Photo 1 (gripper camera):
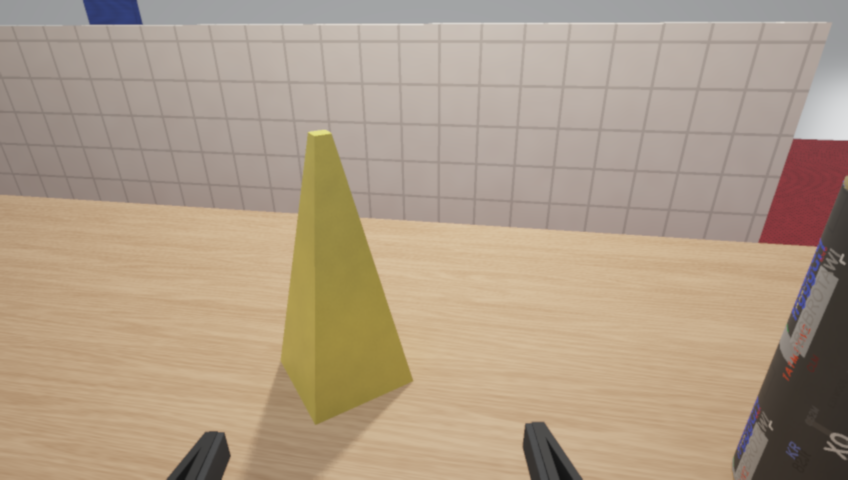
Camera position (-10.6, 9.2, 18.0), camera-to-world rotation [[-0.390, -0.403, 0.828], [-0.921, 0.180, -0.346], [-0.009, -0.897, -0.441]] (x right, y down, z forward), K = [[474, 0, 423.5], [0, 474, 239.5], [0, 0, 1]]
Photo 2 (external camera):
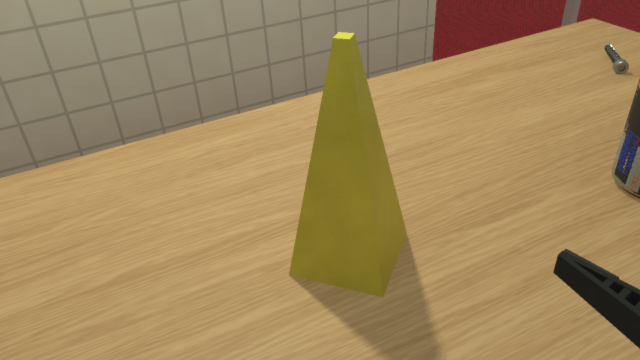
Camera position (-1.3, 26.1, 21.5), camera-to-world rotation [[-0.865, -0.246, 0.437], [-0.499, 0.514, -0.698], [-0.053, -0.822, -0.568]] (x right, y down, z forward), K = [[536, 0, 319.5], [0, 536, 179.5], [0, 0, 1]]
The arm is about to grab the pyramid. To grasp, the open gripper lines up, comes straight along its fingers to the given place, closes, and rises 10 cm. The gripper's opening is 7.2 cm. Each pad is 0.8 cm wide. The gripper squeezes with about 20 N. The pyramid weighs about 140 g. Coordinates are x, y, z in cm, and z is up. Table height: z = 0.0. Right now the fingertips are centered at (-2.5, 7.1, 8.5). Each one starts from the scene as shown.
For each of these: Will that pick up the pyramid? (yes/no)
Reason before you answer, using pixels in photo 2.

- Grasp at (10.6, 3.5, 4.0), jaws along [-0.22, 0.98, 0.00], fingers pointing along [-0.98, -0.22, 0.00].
Open fingertips: (335, 214) and (367, 145)
Their height above the table: 4.0 cm
Way in: a finger hits the pyramid at (300, 220).
Answer: no

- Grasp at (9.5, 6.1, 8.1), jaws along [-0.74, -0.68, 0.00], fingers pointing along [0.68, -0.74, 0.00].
Open fingertips: (273, 152) and (415, 129)
Their height above the table: 8.1 cm
Way in: clear.
The fingers overlap it by 1.2 cm from their tips.
They meet a corner or a slope.
That's too steep for friction to hold.
Answer: no

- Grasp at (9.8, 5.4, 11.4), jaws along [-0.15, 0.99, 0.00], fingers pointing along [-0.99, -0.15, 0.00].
Open fingertips: (318, 105) and (369, 44)
Their height above the table: 11.4 cm
Way in: clear.
The fingers overlap it by 0.8 cm from their tips.
Width at the pads: 1.5 cm
Once gripped, the pads press on it about 10° from head-on.
Weight: about 140 g
Center of mass: (348, 201)
The pads can hold that.
Answer: yes

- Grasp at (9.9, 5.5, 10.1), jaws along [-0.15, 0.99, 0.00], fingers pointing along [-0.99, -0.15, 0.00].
Open fingertips: (316, 134) and (366, 69)
Their height above the table: 10.1 cm
Way in: clear.
The fingers overlap it by 1.0 cm from their tips.
Width at the pads: 2.0 cm
Once gripped, the pads press on it about 10° from head-on.
Weight: about 140 g
Center of mass: (348, 201)
The pads can hold that.
Answer: yes

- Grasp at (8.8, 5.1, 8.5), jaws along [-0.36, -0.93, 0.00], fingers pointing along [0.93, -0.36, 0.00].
Open fingertips: (311, 153) and (418, 104)
Their height above the table: 8.5 cm
Way in: clear.
The fingers overlap it by 0.9 cm from their tips.
They meet a corner or a slope.
That's too steep for friction to hold.
Answer: no

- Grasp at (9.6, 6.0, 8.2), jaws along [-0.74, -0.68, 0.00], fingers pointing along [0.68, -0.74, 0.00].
Open fingertips: (274, 148) and (415, 125)
Their height above the table: 8.2 cm
Way in: clear.
The fingers overlap it by 1.2 cm from their tips.
They meet a corner or a slope.
That's too steep for friction to hold.
Answer: no
